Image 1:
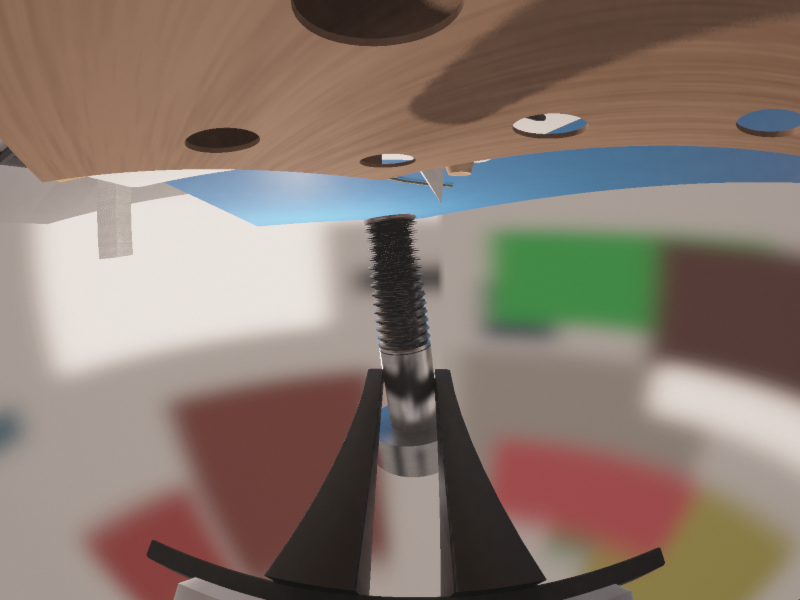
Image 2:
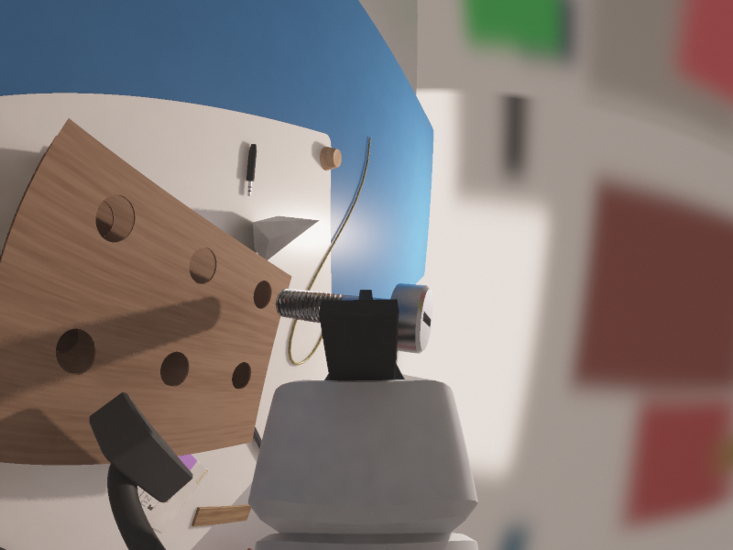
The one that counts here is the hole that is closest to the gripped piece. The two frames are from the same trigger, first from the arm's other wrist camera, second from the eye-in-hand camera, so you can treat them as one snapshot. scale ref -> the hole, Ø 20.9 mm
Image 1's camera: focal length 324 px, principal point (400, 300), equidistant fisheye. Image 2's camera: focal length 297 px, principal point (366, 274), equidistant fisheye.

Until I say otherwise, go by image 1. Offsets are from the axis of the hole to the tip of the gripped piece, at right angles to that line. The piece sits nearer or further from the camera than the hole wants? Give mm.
Nearer, 3.5 mm.

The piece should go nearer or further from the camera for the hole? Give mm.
Further, 3.5 mm.

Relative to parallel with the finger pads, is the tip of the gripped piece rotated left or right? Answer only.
Left

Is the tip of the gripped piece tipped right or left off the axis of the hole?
Left

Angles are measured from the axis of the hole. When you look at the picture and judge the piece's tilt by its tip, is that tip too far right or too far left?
The tip is too far left.

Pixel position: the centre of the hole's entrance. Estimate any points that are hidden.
(387, 161)

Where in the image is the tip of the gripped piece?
(389, 217)

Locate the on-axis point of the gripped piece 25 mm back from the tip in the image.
(397, 286)

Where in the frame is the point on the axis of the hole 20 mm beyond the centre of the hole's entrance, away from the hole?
(389, 213)

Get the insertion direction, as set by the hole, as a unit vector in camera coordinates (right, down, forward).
[-0.04, -0.98, -0.18]

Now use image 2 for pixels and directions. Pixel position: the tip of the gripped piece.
(284, 302)

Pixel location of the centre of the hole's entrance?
(262, 294)

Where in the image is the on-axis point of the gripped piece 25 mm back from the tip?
(314, 306)

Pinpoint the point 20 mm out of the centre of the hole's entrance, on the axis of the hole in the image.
(284, 299)

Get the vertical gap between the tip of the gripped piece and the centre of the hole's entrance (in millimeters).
21.7 mm

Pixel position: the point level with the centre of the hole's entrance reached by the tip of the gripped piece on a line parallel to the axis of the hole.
(260, 297)

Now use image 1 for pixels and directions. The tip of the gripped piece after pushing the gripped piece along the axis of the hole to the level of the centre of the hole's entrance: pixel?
(386, 159)

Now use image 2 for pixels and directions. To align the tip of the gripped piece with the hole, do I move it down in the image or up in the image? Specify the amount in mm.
Up, 2.3 mm

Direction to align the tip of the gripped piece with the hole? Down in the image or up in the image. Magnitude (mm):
Up, 2.3 mm
